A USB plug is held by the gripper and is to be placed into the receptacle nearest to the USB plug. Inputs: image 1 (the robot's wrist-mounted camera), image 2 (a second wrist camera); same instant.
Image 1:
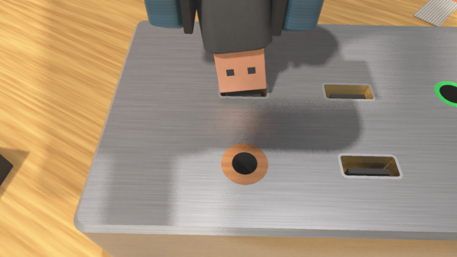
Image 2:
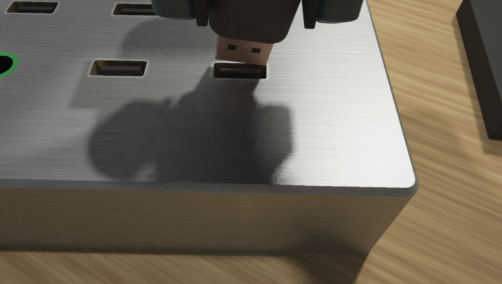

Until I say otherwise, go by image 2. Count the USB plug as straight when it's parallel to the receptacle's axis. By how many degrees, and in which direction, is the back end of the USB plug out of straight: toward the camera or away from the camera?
15.6°, toward the camera

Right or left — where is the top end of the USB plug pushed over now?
It is pushed over to the right.

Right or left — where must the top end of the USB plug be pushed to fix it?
It must be pushed to the left.

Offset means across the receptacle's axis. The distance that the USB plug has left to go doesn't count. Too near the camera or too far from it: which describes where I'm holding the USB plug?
Too far from it.
